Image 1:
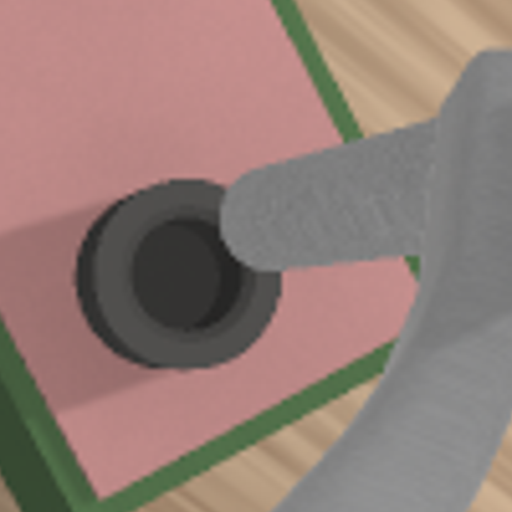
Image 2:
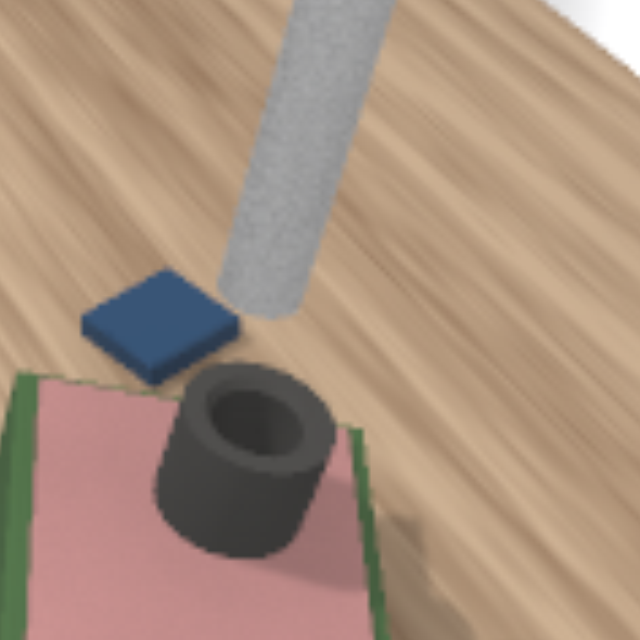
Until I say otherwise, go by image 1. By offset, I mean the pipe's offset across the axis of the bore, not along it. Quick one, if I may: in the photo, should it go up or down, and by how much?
Down, 4.7 mm
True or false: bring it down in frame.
True
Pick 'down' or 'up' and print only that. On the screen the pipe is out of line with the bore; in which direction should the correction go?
down
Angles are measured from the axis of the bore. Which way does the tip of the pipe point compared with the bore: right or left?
Left
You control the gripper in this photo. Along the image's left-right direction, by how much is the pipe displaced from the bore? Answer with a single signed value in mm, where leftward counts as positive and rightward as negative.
-4.1 mm
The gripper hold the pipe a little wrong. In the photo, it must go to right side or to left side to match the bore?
Left side
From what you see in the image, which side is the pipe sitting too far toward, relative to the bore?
The right
